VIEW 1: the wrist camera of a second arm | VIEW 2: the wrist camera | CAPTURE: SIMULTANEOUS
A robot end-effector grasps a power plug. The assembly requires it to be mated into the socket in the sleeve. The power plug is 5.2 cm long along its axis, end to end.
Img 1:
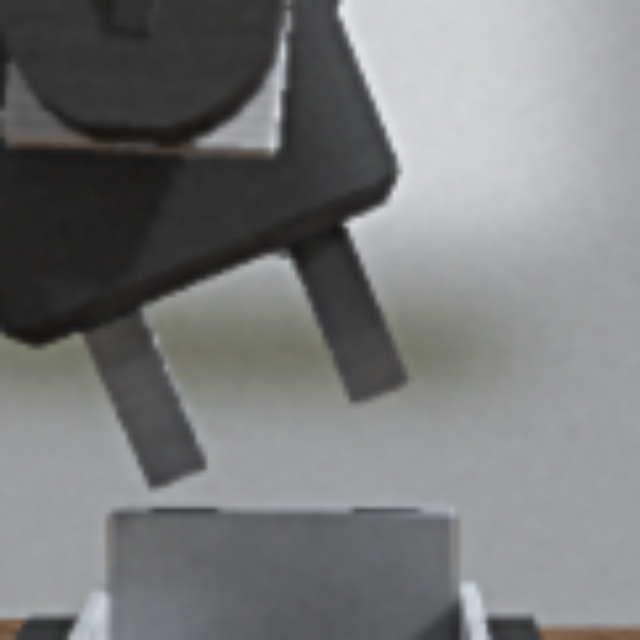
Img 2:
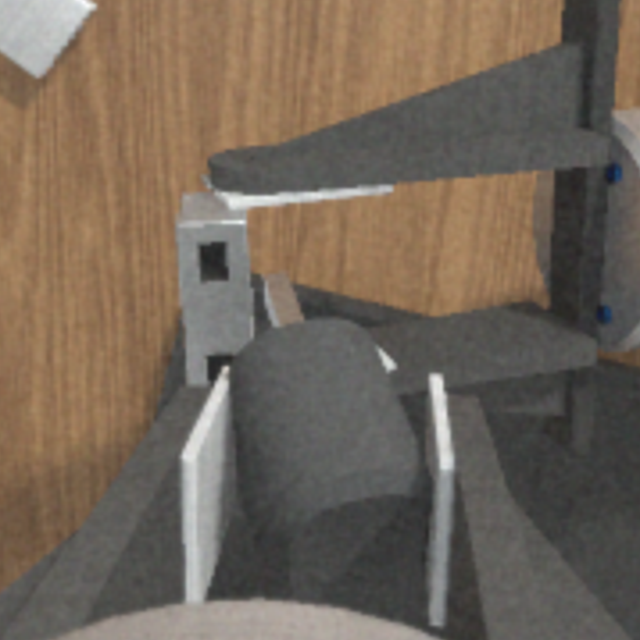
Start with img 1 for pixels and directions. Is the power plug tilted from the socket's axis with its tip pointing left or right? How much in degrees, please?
23° right
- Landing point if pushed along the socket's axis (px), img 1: (280, 514)
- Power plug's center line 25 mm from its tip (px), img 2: (311, 435)
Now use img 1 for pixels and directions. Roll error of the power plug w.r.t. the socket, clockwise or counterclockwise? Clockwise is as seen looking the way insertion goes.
Counterclockwise
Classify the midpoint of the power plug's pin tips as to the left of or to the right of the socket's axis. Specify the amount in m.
0.0006 m left
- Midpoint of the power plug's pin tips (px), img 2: (277, 330)
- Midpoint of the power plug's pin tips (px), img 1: (281, 435)
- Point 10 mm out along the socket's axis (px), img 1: (286, 416)
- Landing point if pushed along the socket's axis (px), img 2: (275, 315)
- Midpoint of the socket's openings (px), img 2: (217, 318)
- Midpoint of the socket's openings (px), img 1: (286, 508)
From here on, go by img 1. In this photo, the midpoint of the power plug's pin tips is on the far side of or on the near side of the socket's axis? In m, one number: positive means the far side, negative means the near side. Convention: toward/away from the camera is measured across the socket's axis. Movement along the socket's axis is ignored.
-0.0108
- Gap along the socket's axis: 0.0080 m
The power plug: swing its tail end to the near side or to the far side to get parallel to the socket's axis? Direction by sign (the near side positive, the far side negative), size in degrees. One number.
-9
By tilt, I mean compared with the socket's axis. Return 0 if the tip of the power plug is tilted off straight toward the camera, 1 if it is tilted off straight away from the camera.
1
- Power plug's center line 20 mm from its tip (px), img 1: (204, 253)
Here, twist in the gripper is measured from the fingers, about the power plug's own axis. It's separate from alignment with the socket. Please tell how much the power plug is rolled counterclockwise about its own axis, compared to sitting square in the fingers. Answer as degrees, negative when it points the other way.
0
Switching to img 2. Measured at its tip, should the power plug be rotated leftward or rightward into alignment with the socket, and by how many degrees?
Rightward, 10°
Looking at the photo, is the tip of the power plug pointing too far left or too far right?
It's pointing too far left.
